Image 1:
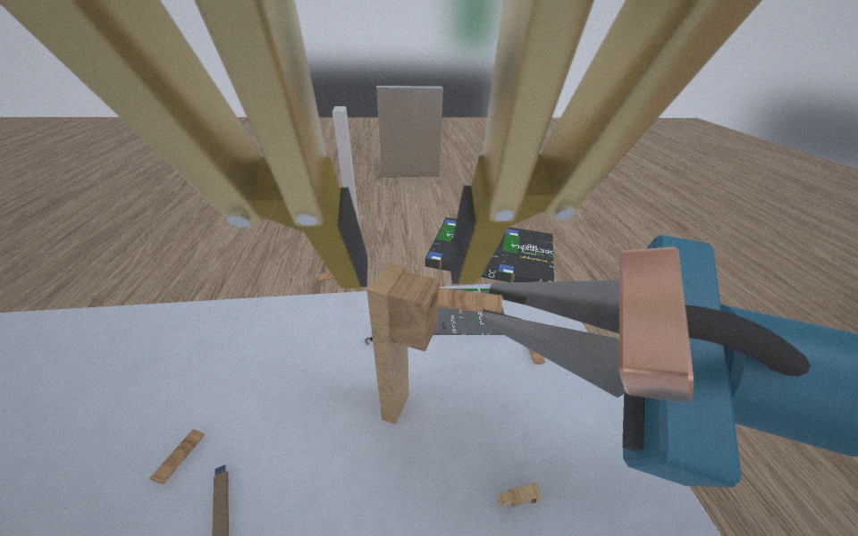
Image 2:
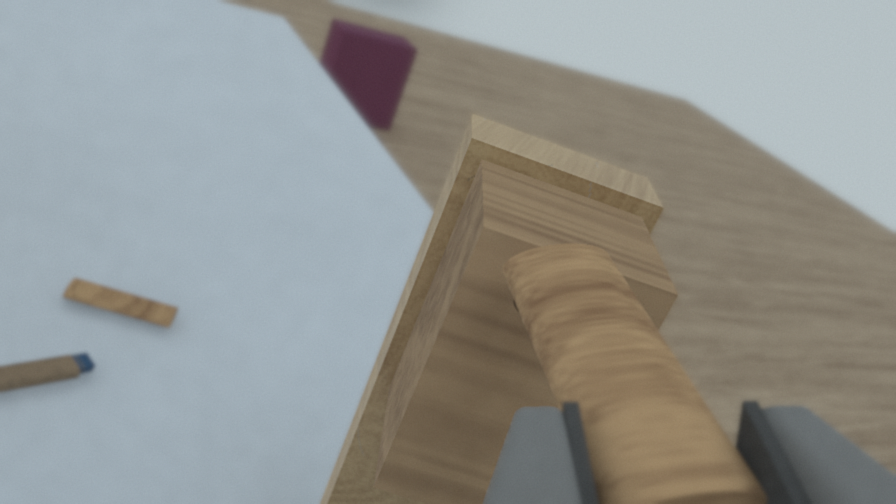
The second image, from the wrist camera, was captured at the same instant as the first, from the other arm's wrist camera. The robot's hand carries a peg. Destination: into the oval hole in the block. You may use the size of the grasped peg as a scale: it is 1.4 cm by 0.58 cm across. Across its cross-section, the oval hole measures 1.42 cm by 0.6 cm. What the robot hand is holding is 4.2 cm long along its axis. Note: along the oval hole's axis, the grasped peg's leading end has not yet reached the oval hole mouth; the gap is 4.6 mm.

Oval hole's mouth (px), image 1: (433, 300)
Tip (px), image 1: (437, 297)
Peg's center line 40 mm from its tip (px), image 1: (498, 304)
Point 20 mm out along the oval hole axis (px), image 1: (461, 307)
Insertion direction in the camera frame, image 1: [-0.94, -0.22, 0.25]
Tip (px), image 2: (556, 264)
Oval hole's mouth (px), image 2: (562, 315)
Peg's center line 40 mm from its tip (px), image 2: (682, 500)
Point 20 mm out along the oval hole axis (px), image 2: (579, 401)
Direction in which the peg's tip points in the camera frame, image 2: [-0.15, -0.49, 0.86]
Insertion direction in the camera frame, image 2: [0.03, -0.43, 0.90]
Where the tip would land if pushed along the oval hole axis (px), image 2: (553, 248)
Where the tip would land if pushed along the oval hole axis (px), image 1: (431, 295)

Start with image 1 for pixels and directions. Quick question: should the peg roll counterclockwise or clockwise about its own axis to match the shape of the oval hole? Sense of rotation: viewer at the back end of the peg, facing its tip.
Clockwise

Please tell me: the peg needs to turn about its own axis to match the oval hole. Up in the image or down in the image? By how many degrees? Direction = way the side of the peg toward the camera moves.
Up, 21.7°

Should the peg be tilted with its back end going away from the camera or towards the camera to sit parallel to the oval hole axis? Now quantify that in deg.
Towards, 8.4°

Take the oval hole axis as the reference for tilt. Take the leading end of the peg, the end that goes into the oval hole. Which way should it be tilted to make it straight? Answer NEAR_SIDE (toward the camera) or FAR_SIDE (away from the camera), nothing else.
FAR_SIDE

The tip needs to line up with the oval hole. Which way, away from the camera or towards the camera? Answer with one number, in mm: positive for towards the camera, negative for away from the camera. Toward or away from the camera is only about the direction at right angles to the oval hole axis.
-10

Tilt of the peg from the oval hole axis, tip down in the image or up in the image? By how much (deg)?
Down, 7.4°

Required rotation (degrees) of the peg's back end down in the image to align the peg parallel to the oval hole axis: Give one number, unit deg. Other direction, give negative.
7.4
